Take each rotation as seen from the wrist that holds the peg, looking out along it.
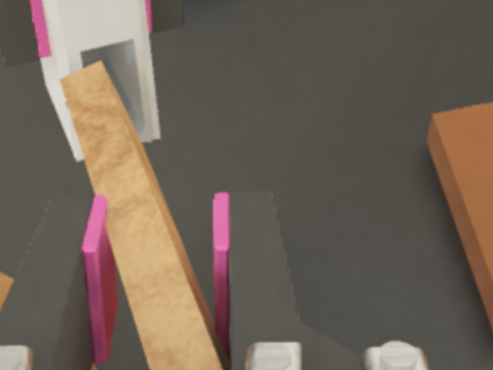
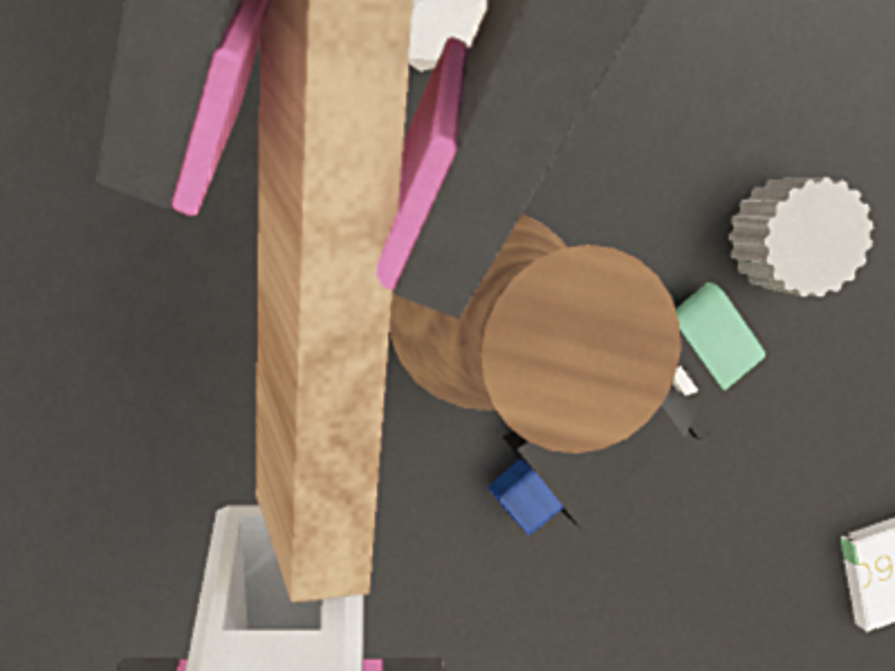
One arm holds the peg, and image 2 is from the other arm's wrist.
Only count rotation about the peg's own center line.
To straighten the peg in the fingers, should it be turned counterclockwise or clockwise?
Clockwise
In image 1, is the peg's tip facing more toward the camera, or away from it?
Away
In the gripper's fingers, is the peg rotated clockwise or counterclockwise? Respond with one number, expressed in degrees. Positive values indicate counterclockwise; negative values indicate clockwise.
+17
